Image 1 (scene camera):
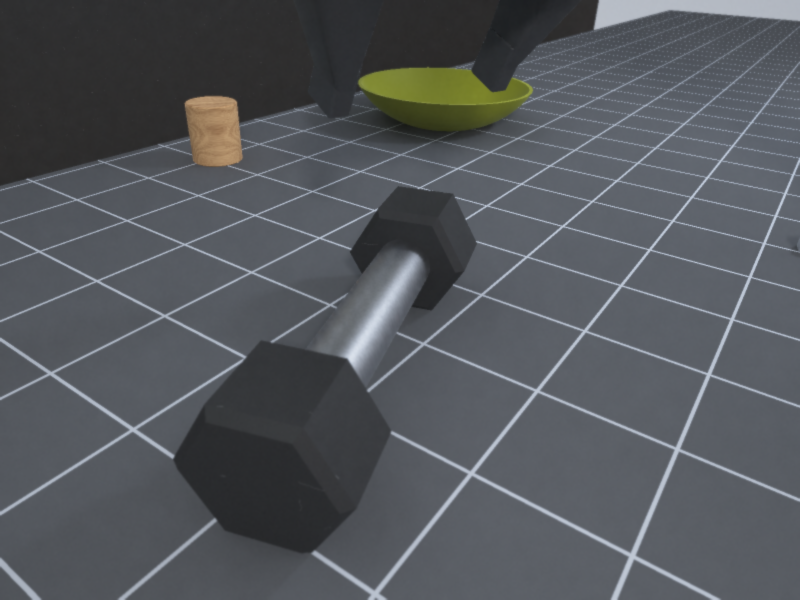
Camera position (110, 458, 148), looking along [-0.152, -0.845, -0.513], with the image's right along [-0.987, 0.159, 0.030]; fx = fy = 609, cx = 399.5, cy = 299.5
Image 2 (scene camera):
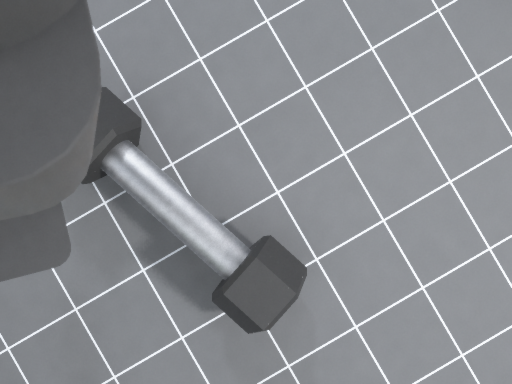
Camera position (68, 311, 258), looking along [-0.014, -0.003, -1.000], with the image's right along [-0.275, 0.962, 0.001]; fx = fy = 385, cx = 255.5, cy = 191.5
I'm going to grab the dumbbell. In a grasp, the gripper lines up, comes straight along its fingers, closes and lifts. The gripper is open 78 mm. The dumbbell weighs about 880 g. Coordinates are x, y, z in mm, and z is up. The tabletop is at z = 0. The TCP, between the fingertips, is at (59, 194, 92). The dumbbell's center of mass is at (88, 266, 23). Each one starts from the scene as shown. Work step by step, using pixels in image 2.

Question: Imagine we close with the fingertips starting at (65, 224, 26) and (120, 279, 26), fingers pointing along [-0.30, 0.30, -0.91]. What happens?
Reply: Open fingertips: (118, 154) and (180, 267)
Their height above the table: 26 mm
Way in: a finger hits the dumbbell at (72, 157).
Answer: A finger hits the dumbbell on the way in.

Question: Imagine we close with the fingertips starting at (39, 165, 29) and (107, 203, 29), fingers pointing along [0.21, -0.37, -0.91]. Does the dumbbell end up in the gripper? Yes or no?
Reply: Open fingertips: (33, 83) and (62, 210)
Their height above the table: 29 mm
Way in: clear.
The fingers overlap it by 23 mm from their tips.
They meet a corner or a slope.
That's too steep for friction to hold.
Answer: No

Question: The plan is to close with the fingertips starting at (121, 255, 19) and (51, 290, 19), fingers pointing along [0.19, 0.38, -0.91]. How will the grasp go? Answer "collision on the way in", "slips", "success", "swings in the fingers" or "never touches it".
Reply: Open fingertips: (144, 254) and (231, 163)
Their height above the table: 19 mm
Way in: clear.
The fingers overlap it by 21 mm from their tips.
Width at the pads: 23 mm
Once gripped, the pads press on it head-on.
Weight: about 880 g
Center of mass: (176, 209)
The pads can hold that.
Answer: success

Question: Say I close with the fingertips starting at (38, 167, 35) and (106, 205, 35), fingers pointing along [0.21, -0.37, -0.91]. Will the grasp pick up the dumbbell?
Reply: Open fingertips: (32, 80) and (62, 211)
Their height above the table: 35 mm
Way in: clear.
The fingers overlap it by 16 mm from their tips.
They meet a corner or a slope.
That's too steep for friction to hold.
Answer: No.

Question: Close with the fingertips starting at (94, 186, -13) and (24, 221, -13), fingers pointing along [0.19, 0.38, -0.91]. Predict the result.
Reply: Open fingertips: (74, 184) and (150, 103)
Their height above the table: -13 mm
Way in: a finger hits the table at (41, 178).
Answer: A finger hits the table on the way in.
